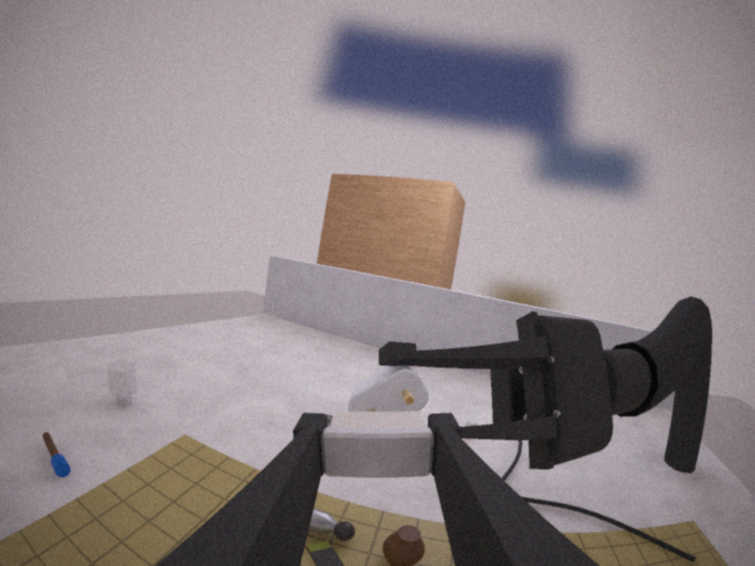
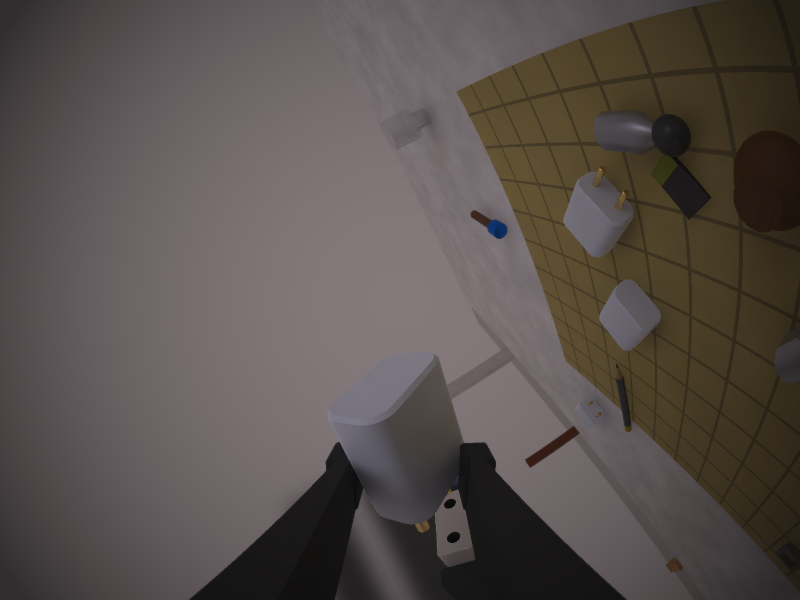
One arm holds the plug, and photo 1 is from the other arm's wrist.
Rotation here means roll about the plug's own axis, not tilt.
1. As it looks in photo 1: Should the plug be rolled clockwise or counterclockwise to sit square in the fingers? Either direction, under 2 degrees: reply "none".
clockwise
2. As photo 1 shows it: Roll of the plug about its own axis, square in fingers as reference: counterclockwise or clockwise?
counterclockwise
